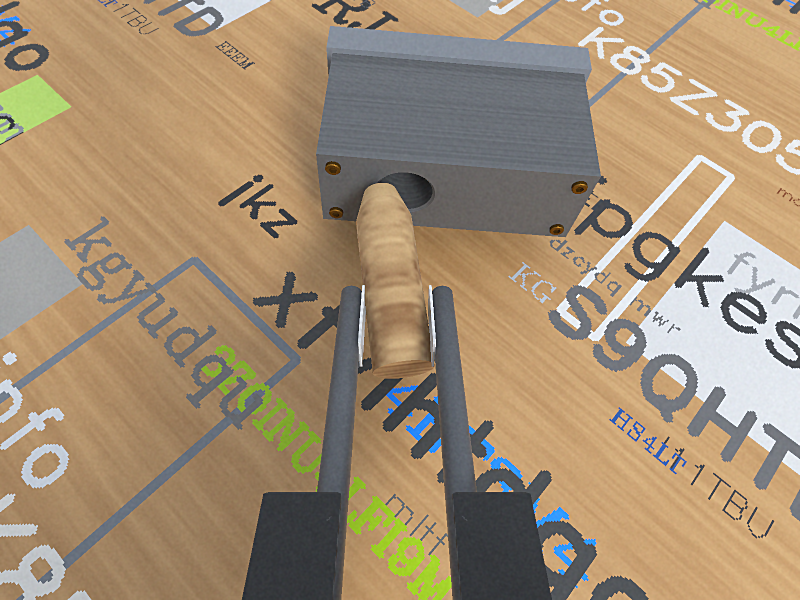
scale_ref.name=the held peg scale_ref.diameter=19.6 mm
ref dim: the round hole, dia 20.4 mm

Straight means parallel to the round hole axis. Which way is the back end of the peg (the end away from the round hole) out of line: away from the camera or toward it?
Away from the camera

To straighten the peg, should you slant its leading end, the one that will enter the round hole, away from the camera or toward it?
away

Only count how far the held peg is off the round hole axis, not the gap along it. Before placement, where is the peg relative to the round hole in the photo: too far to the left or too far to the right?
It's too far to the left.

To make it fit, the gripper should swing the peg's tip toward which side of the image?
Right

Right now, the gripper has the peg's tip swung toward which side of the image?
Left

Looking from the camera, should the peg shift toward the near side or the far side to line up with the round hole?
Far side
